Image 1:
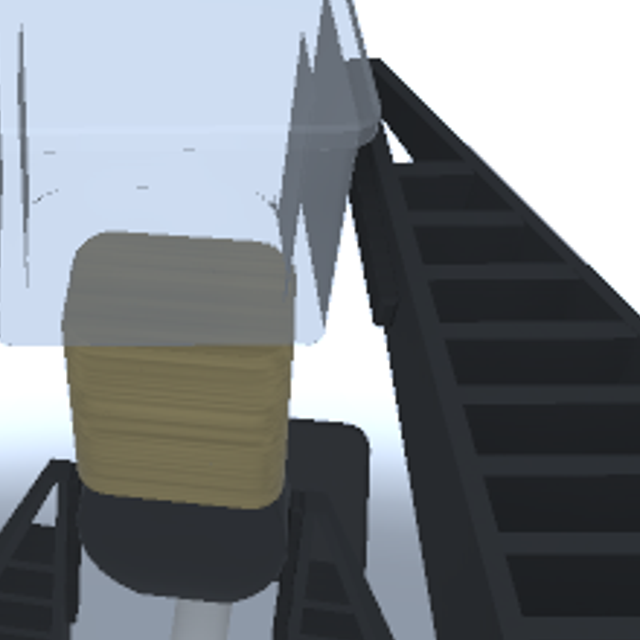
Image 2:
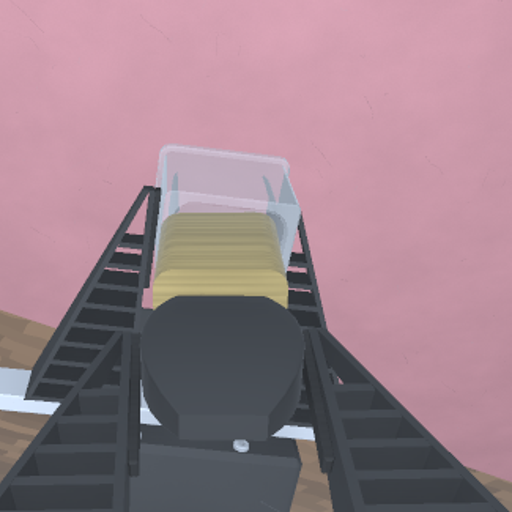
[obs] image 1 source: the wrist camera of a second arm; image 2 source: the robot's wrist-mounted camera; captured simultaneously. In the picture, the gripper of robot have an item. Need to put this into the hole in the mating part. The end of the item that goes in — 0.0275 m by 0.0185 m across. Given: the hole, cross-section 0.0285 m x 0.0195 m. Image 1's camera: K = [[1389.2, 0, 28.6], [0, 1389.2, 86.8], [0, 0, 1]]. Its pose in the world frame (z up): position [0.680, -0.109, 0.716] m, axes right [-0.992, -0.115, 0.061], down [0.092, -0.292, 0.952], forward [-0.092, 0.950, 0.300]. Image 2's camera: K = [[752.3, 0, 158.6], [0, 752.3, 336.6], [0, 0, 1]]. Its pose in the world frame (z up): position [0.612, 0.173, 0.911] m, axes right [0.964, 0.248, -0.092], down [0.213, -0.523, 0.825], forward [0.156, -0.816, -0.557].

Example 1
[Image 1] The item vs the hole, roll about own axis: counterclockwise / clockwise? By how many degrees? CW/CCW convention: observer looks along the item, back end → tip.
9° counterclockwise

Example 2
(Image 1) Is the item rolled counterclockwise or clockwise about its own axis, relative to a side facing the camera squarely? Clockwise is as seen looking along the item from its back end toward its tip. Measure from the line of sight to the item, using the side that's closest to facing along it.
Counterclockwise

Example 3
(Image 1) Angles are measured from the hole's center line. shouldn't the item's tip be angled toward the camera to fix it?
no

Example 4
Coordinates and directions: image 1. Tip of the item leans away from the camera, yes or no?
No

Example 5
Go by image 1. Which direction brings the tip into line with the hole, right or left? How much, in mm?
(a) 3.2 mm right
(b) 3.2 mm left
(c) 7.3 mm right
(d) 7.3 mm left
b

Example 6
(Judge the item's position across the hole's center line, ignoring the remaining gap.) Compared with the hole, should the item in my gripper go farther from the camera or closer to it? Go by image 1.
It should go closer to the camera.

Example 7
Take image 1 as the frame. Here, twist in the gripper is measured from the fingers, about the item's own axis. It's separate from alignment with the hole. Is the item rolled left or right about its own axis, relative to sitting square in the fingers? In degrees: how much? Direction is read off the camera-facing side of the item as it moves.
0°

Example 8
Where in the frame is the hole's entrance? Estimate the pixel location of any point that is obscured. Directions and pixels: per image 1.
(154, 256)

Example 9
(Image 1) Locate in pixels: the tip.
(179, 291)

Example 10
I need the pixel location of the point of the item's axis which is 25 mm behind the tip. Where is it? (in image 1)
(181, 411)

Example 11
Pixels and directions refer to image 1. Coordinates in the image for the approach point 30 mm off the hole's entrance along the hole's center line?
(146, 414)

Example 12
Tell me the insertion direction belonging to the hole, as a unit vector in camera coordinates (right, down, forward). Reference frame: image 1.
[-0.03, -0.75, -0.66]

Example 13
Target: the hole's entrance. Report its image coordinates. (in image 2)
(226, 244)

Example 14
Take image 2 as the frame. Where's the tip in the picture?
(217, 246)

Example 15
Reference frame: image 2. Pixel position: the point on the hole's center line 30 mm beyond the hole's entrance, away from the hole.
(235, 302)

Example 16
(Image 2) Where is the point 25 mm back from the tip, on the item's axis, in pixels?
(219, 294)

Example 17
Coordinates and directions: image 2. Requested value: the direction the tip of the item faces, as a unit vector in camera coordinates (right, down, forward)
[0.06, -0.51, 0.86]

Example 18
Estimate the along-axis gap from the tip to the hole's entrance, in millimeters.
11.4

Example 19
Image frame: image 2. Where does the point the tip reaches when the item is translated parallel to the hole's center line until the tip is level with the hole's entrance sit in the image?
(215, 227)

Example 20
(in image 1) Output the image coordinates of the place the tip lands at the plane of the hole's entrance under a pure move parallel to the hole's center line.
(183, 226)

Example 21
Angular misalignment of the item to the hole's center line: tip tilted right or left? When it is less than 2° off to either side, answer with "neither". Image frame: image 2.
Right

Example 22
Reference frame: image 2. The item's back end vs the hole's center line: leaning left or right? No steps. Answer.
Left
